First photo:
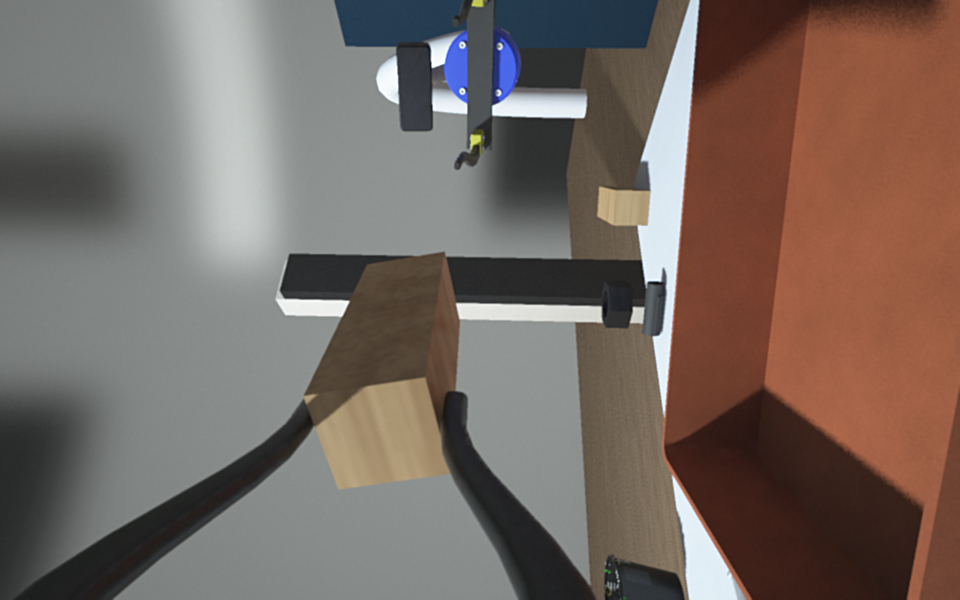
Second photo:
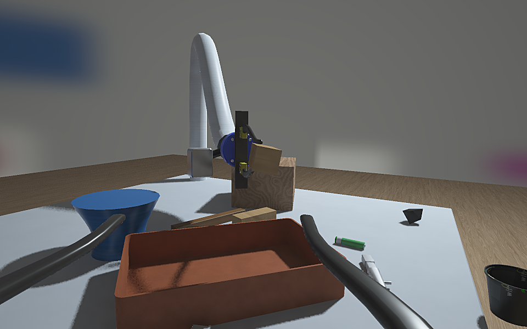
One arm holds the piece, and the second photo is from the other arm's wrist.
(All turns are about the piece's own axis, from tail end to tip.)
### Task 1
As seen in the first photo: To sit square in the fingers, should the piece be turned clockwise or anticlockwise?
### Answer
clockwise
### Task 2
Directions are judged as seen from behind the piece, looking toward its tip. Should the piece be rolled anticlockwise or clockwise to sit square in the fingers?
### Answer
clockwise
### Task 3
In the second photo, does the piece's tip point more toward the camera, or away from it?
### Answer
toward
